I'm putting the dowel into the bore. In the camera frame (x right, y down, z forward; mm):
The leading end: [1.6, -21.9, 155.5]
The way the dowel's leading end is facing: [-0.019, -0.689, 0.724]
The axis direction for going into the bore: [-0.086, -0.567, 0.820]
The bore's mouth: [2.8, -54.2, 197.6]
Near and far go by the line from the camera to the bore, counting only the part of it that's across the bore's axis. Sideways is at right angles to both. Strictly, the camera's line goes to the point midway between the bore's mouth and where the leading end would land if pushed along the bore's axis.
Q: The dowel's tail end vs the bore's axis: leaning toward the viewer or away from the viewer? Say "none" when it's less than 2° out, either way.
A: Away
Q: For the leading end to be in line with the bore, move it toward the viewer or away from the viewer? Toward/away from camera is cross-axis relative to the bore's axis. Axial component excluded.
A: Toward
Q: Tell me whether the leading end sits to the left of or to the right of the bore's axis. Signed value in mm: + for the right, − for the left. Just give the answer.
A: -6.2
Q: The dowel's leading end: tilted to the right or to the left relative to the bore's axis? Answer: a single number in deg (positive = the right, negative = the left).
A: 6
